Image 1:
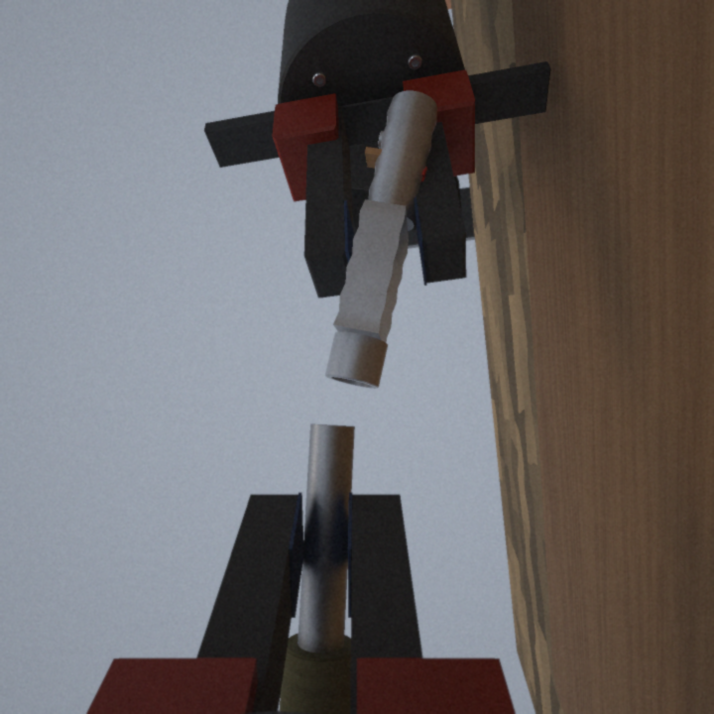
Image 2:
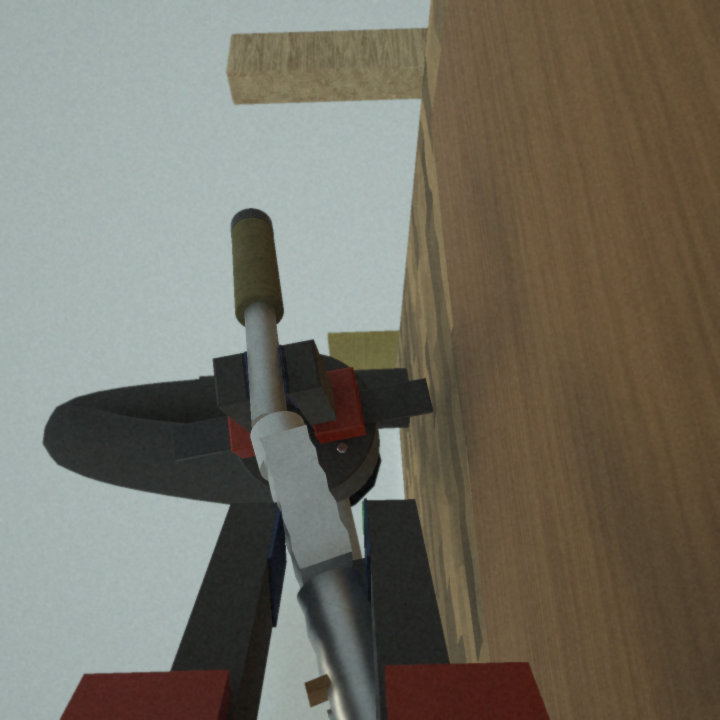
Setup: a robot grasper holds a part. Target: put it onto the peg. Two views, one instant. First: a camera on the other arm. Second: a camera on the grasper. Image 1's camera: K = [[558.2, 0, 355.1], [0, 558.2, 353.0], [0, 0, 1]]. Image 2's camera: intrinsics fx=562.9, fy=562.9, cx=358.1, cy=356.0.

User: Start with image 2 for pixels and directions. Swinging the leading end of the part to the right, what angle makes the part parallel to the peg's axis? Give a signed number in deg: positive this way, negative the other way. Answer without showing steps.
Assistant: 9.3

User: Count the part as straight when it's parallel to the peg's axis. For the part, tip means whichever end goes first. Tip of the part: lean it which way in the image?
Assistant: Right

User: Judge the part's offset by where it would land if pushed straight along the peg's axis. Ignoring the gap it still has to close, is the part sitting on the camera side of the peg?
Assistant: Yes

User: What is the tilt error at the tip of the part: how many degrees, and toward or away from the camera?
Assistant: 4.0° away from the camera
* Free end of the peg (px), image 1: (332, 425)
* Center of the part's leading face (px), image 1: (351, 382)
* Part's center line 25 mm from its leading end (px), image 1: (370, 299)
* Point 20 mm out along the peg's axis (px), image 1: (336, 350)
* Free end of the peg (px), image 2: (270, 424)
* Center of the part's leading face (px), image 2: (277, 430)
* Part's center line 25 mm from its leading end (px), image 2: (300, 499)
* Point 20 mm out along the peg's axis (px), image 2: (275, 477)
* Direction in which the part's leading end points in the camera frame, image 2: [-0.34, -0.63, 0.70]
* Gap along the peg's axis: 12.4 mm
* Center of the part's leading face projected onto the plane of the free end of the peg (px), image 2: (274, 398)
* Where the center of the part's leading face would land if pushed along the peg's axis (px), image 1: (349, 425)
